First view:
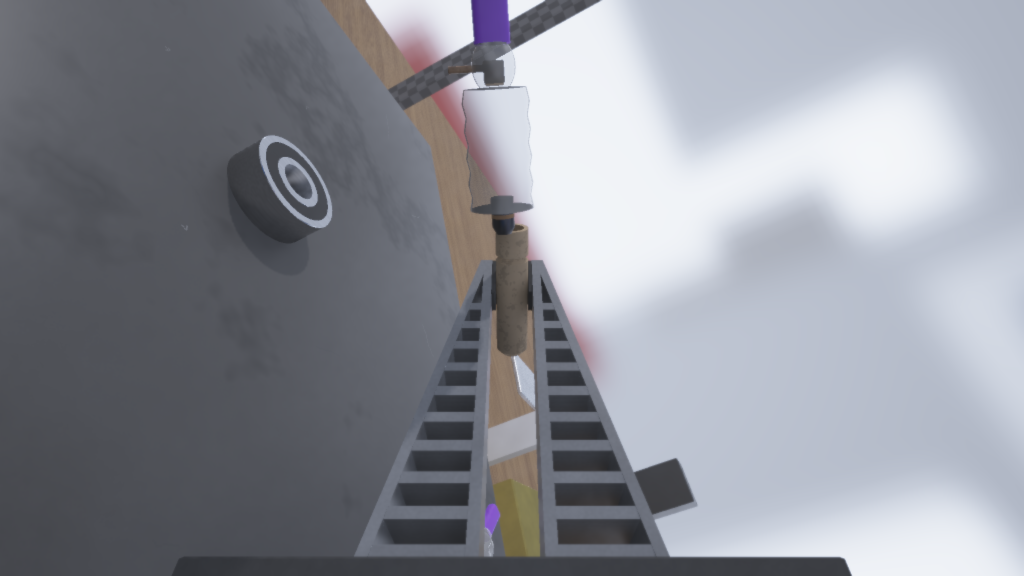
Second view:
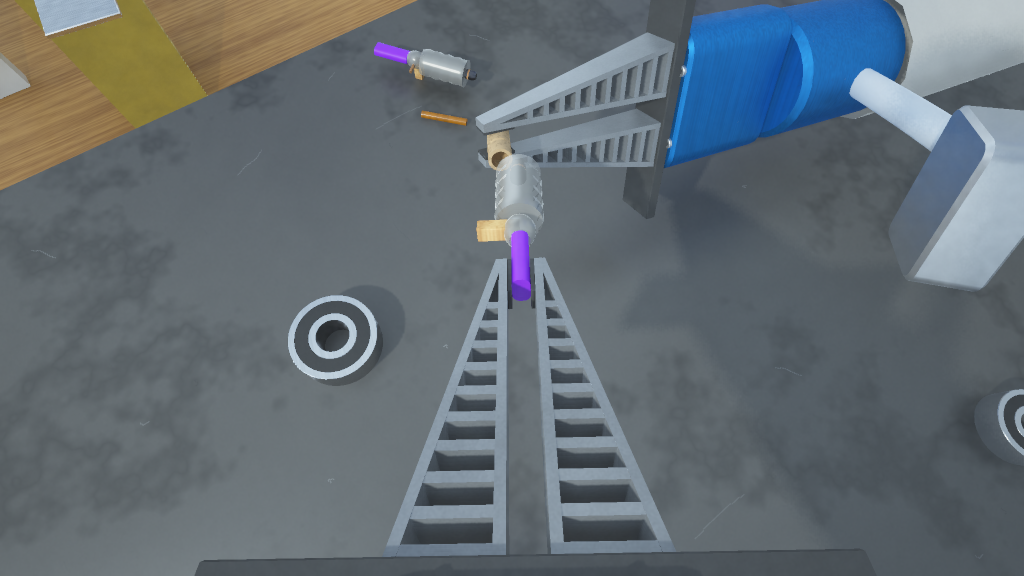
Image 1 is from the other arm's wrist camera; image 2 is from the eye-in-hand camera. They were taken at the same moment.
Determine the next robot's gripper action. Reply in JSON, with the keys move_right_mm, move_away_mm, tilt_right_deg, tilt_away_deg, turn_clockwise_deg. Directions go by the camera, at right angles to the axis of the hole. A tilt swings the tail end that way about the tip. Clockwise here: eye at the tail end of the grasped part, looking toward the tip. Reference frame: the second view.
{"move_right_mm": -6.7, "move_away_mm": -2.8, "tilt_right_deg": 4, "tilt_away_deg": -3, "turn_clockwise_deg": 0}
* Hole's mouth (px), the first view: (511, 227)
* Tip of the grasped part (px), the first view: (504, 233)
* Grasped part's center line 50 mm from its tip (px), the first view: (491, 34)
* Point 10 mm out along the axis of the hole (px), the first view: (511, 193)
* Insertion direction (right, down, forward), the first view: [0.00, 0.92, 0.38]
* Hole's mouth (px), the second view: (500, 160)
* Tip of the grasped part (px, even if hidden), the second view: (517, 164)
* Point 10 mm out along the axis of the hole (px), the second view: (501, 172)
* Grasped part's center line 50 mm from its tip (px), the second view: (520, 245)
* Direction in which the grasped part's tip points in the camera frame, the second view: [-0.01, -0.71, 0.71]
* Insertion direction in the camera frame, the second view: [-0.06, -0.66, 0.75]
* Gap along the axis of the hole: 0.3 mm
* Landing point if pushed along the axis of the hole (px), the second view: (517, 164)
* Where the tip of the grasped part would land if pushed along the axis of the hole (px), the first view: (504, 234)

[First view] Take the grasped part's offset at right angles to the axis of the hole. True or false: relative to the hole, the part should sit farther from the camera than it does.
True
